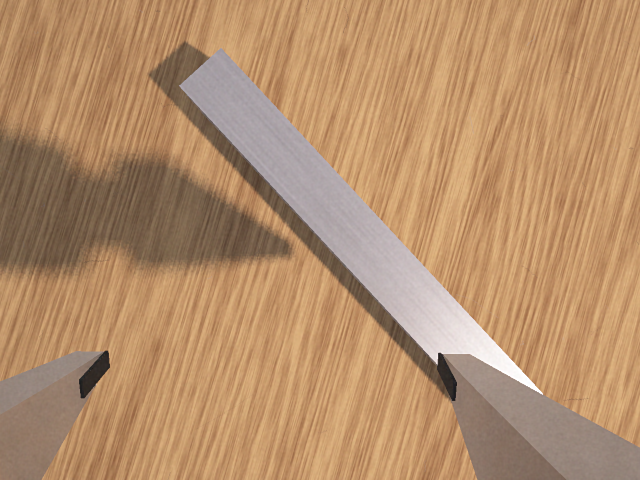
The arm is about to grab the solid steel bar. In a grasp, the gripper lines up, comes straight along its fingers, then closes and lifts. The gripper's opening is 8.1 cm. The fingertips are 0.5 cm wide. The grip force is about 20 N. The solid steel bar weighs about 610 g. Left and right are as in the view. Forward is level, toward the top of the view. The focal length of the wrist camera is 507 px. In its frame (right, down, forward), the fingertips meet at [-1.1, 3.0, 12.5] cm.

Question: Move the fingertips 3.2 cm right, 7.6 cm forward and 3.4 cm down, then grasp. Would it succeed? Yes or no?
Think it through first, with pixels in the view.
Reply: Open fingertips: [255, 95] and [509, 98]
Their height above the table: 2.7 cm
Way in: clear.
Between the pads: nothing. They close 0.4 cm short of it.
Answer: No
